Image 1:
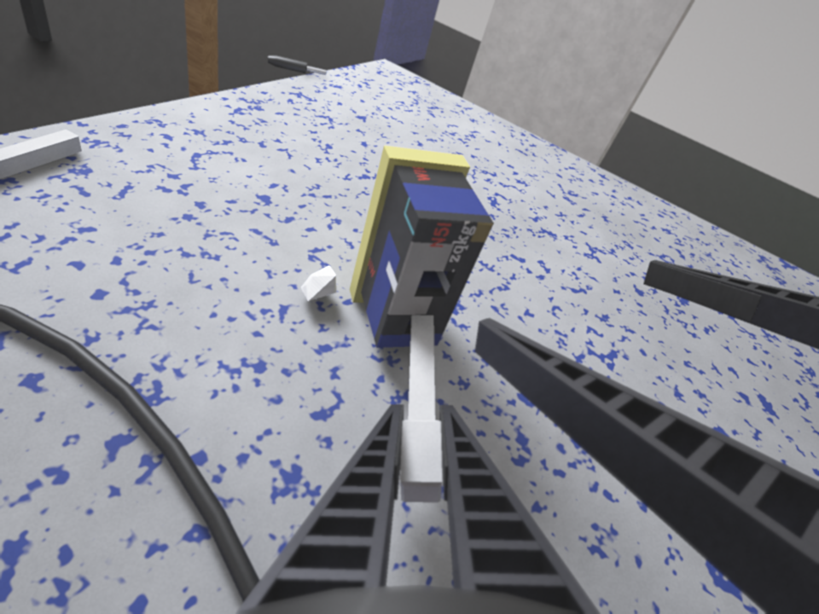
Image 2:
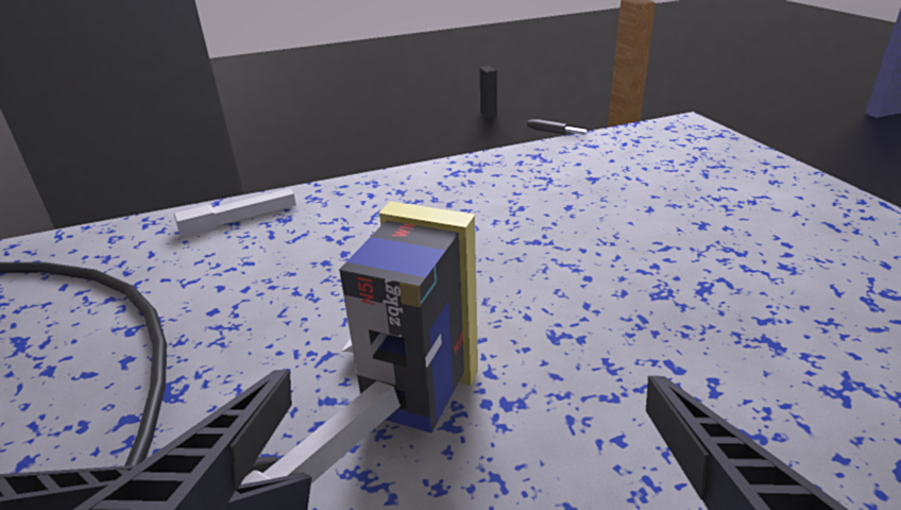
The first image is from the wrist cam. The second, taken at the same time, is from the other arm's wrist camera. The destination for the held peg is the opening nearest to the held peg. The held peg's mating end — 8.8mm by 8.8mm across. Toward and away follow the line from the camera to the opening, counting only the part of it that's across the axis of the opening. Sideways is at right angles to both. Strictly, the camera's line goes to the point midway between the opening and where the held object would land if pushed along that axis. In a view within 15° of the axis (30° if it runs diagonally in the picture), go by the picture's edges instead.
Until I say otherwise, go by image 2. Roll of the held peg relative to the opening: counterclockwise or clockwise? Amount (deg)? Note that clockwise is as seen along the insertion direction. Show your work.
Across its tip, its midline runs from (384, 383) to (391, 403)
Matched to the opening, that would run from (387, 384) to (389, 402)
So it's rolled about 16° counterclockwise
Answer: 16° counterclockwise
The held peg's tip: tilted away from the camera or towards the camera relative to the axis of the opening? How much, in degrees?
8° towards
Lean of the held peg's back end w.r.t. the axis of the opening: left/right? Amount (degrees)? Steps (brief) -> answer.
Tip at (388, 393)
30 mm back along its center line: (325, 446)
If it were straight, that would be at (347, 457)
The difference has a component of 24.2 px left
At about 3.04 px/mm, that's 24.2 / 3.04 = 8.0 mm
Its back end leans asin(8.0 / 30) = 15° that way, so its tip points right
Answer: 15° left
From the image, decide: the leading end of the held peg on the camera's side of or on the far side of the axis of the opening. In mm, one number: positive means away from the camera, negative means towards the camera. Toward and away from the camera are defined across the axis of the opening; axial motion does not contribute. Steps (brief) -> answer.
Image 2: tip at (388, 393), opening at (394, 398)
Image 1: tip at (422, 323), opening at (418, 326)
Let g be the gap along the axis, d the offset away from image 2's camera, and s the offset to the right in image 2
s ≈ -2.7 mm
In image 2 it looks -0.3 mm out along the axis: 0.8 g + 0.6 d = -0.3
In image 1 it looks 2.2 mm across the axis (right is positive): -0.83 d + 0.55 s = 2.2
Solving: g = 3.0 mm, d = -4.4 mm
Answer: -4.4
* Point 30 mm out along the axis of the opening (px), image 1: (439, 383)
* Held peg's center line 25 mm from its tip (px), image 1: (422, 369)
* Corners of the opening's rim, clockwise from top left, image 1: (410, 318), (431, 318), (425, 333), (404, 334)
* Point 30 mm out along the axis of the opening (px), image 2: (354, 461)
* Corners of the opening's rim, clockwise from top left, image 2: (381, 385), (405, 391), (407, 410), (383, 404)
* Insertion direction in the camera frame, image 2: [0.37, -0.51, 0.78]
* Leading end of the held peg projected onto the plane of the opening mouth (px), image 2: (391, 387)
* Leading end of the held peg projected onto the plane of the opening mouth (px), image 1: (420, 317)
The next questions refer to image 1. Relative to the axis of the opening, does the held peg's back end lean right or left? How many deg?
15° left
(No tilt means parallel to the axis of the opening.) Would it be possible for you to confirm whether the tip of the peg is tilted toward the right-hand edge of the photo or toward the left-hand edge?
It is tilted toward the right-hand edge.
